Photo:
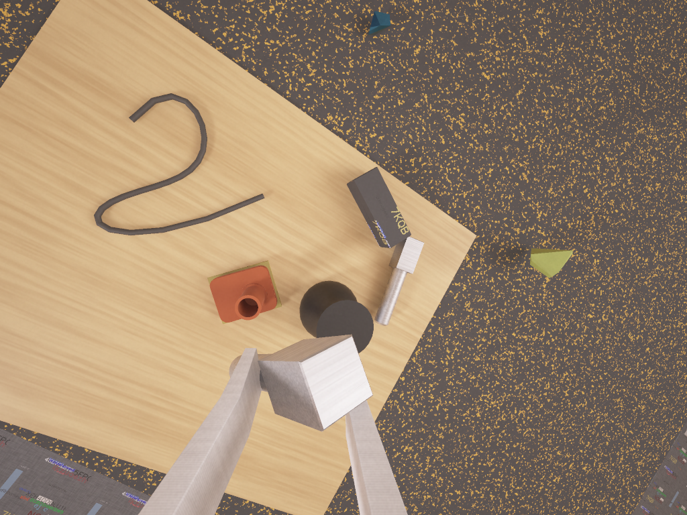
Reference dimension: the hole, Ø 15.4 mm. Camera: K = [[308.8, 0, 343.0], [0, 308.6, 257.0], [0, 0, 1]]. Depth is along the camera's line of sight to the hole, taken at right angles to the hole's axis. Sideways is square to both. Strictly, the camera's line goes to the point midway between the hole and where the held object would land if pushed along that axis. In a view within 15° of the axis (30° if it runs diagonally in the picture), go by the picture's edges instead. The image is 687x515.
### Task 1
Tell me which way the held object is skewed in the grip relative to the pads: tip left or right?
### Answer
Left
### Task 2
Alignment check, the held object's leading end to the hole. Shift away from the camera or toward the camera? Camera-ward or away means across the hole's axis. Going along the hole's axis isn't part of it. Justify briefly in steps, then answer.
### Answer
Tip at [242, 369], hole at [248, 307]
Gap along the axis ≈ 83.3 mm
Pushed straight in, it lands at [258, 321]
Its miss has a component of 9.5 px away from the camera
Scale that way ≈ 1.26 px/mm
Offset = 9.5 / 1.26 = 7.5 mm
So: Toward
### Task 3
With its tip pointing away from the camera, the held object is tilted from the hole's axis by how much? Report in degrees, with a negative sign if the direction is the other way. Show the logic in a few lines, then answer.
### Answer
Tip at [242, 369]
50 mm back along its center line: [279, 373]
If it were straight, that would be at [222, 431]
The difference has a component of 60.8 px toward the camera
At about 2.57 px/mm, that's 60.8 / 2.57 = 23.7 mm
Its rear end leans asin(23.7 / 50) = 28° that way, so its tip points away from the camera
So: 28
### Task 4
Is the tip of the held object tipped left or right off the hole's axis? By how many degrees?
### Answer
Left, 15°
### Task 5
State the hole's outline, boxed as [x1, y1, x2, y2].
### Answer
[237, 298, 258, 317]
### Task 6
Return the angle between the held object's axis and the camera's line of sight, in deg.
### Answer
17°
